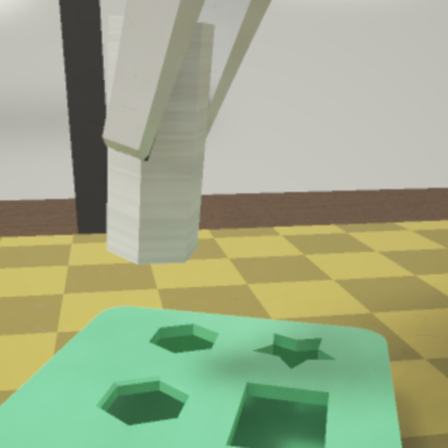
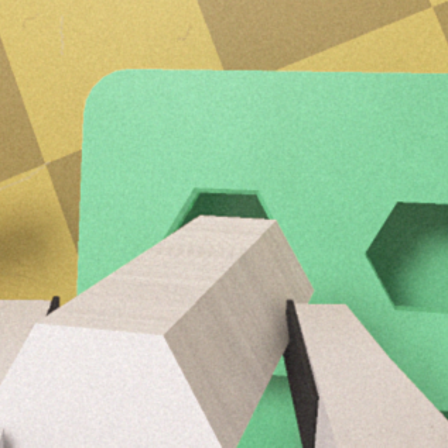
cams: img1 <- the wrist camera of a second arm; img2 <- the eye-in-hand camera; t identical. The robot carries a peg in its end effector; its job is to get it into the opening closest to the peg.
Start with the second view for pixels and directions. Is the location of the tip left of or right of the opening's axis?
right
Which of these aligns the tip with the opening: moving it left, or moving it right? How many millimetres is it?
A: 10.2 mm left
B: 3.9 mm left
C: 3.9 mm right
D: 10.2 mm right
A
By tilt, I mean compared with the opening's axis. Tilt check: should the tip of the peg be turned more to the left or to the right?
left
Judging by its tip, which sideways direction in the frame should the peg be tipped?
Left
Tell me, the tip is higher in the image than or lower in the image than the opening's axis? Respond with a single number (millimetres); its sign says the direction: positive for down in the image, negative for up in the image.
0.3
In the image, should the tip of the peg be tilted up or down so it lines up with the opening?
down
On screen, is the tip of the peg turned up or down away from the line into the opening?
up
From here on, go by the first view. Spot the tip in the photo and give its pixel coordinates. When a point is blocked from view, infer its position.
[153, 249]
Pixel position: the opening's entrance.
[145, 398]
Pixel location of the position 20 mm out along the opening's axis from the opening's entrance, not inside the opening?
[143, 332]
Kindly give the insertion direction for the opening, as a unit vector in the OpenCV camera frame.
[0.00, 0.92, 0.39]
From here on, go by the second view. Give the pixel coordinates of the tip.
[237, 284]
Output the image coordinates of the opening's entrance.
[224, 246]
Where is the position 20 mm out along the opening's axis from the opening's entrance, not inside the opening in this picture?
[202, 260]
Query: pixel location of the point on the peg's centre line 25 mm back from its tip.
[190, 338]
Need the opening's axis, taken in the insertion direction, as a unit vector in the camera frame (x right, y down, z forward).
[0.18, 0.04, 0.98]
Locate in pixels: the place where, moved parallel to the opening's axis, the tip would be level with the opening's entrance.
[273, 248]
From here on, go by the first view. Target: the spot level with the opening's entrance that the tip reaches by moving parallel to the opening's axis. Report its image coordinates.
[157, 381]
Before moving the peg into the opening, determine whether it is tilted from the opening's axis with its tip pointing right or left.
left
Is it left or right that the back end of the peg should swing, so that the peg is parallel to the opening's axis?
left
